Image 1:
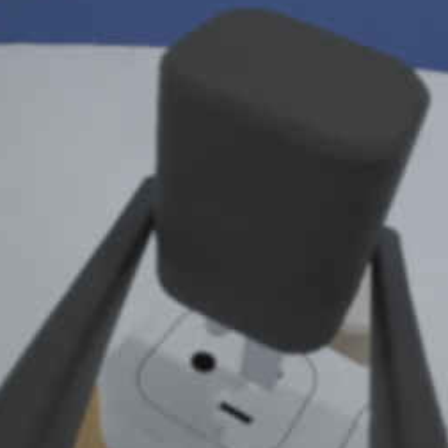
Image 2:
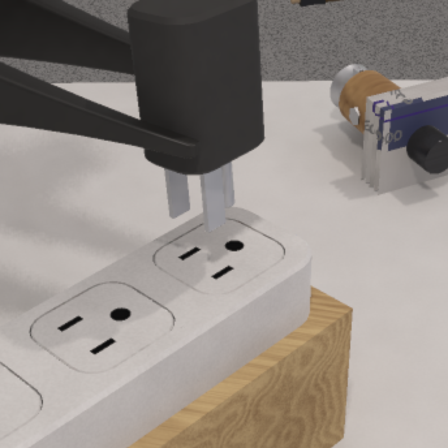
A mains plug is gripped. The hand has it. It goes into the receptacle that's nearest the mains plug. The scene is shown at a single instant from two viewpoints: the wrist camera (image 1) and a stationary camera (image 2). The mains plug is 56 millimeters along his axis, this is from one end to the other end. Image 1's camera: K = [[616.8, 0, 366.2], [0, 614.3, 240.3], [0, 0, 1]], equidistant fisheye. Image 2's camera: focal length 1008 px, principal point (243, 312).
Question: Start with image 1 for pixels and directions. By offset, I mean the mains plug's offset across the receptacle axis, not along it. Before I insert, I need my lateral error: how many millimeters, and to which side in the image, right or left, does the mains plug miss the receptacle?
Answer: 2 mm, right
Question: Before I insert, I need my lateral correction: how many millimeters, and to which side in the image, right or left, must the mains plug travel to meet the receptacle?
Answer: 2 mm, left
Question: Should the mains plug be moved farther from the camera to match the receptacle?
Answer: Yes
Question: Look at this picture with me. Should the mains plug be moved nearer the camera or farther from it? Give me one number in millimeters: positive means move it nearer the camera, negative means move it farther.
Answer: -1 mm
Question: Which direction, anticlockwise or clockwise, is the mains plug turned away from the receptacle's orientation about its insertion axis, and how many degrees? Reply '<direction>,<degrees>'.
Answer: anticlockwise,3
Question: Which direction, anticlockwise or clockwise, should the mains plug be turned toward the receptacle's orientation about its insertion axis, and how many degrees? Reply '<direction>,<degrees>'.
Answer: clockwise,3
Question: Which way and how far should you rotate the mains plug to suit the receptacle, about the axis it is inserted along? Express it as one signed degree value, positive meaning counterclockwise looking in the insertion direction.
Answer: -3°
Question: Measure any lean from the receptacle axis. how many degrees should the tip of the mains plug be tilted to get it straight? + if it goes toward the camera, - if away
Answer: +5°
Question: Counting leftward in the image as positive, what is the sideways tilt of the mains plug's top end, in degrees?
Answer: 4°
